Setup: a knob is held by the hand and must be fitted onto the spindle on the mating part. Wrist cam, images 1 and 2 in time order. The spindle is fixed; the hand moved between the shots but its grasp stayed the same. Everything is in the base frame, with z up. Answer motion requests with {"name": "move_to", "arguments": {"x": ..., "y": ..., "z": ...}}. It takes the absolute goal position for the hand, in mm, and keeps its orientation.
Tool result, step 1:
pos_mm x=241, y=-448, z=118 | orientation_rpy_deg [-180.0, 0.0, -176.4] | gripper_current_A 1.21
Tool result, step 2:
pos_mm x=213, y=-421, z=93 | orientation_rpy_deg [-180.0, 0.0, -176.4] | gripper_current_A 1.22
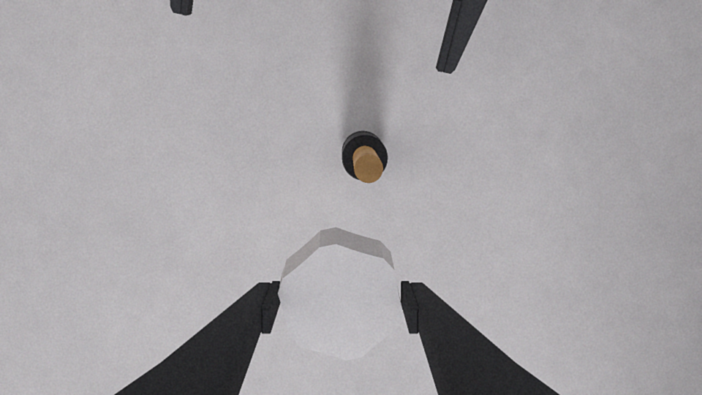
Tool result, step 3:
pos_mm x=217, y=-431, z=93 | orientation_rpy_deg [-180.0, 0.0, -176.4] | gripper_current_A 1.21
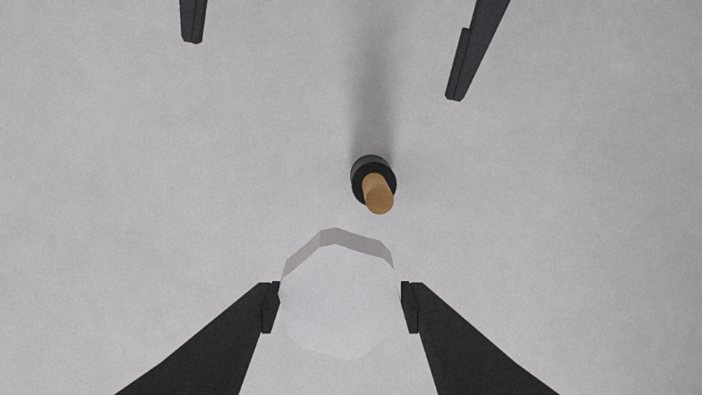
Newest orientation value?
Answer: [-180.0, 0.0, -176.4]

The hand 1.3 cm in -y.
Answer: {"name": "move_to", "arguments": {"x": 217, "y": -444, "z": 93}}
